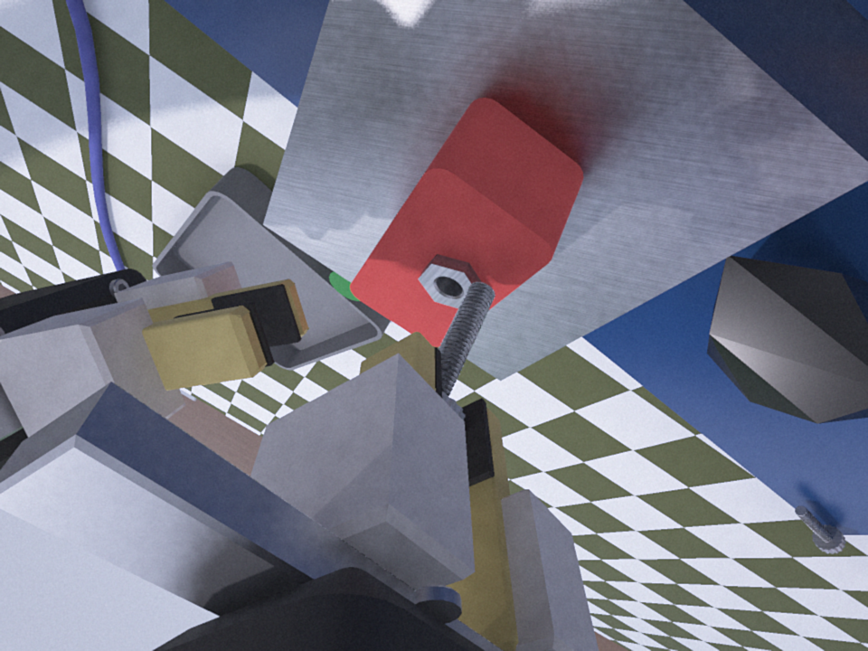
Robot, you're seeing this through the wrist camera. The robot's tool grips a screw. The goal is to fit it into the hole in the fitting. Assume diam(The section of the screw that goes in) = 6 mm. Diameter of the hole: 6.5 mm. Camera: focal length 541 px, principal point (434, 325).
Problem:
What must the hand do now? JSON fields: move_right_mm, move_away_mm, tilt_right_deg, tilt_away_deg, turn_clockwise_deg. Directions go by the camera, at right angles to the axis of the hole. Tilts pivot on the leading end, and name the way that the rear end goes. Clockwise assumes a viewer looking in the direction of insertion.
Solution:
{"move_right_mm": -7.0, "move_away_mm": 6.6, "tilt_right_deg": 0, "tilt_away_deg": 0, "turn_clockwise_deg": 0}

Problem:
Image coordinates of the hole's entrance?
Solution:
(448, 287)

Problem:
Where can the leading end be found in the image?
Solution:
(482, 290)

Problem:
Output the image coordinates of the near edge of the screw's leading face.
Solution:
(486, 283)

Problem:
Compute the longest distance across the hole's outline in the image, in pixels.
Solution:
29

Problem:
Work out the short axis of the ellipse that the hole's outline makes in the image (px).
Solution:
17

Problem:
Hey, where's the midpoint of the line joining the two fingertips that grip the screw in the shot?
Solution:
(433, 389)

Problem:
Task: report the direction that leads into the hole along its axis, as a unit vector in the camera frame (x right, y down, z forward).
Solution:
[0.39, -0.75, 0.53]

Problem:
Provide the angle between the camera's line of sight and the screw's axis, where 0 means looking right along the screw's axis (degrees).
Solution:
52
